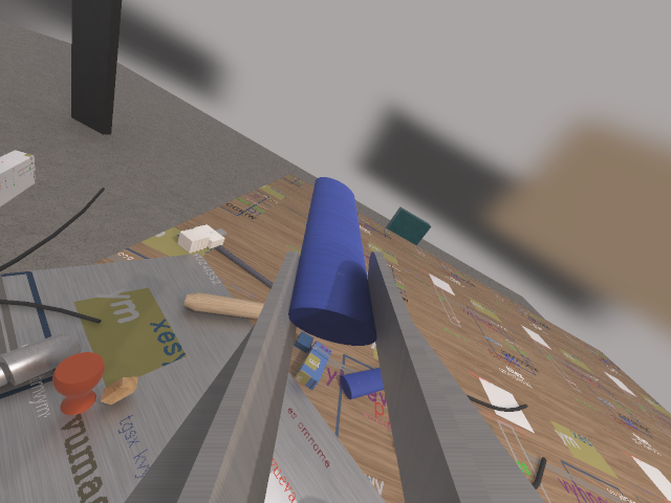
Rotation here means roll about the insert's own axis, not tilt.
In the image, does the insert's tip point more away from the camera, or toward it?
Away
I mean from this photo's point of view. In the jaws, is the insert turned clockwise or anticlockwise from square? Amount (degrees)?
28.5° clockwise
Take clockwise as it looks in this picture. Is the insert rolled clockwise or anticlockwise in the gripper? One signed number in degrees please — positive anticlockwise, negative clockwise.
-28.5
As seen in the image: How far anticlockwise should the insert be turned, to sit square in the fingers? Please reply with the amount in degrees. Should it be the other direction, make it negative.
+28.5
